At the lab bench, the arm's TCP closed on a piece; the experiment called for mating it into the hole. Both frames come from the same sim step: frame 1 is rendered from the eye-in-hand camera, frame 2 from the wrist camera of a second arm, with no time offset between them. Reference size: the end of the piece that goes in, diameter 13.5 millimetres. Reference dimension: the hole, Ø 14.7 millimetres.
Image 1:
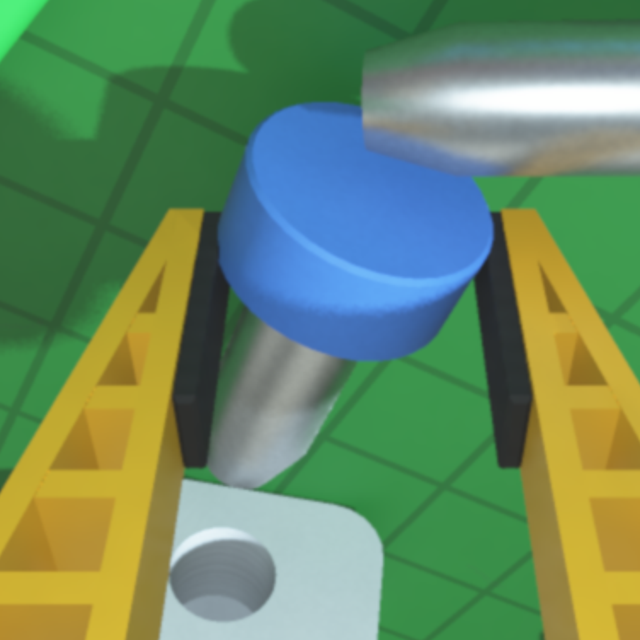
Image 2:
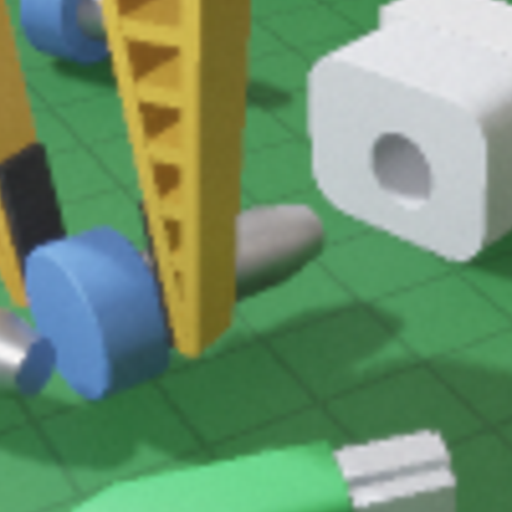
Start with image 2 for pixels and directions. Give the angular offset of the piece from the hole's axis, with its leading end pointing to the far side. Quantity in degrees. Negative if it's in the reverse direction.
-8

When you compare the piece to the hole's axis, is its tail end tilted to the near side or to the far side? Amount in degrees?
8° to the far side

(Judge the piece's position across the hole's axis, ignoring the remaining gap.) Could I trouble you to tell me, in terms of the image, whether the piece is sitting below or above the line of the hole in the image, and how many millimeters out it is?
Below, 1 mm

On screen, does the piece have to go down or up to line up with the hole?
Up

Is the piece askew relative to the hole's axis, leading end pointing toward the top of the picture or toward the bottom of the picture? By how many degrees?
8° down

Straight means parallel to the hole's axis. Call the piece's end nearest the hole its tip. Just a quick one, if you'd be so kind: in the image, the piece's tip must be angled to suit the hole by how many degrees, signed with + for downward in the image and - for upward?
-8°

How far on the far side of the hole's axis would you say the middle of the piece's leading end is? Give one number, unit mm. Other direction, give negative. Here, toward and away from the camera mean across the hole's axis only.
1

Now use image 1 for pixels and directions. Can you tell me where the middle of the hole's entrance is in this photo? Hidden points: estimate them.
[222, 573]

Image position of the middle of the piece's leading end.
[239, 457]

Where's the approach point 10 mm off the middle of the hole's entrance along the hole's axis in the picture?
[228, 531]

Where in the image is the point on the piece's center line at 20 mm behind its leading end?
[290, 355]

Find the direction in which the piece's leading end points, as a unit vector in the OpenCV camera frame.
[-0.35, 0.66, 0.67]

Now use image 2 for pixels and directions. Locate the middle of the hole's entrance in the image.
[401, 170]

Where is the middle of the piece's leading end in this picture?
[309, 229]

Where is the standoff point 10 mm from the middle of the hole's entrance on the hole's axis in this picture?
[365, 191]

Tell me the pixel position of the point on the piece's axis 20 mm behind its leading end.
[208, 269]

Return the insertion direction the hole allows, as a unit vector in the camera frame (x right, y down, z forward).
[0.59, -0.44, 0.68]

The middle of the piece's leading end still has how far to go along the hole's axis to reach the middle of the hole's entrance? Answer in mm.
24 mm

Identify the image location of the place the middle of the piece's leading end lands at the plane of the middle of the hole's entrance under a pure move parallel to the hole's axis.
[400, 174]

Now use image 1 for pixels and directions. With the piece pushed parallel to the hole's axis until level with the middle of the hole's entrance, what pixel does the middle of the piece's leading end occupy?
[224, 567]
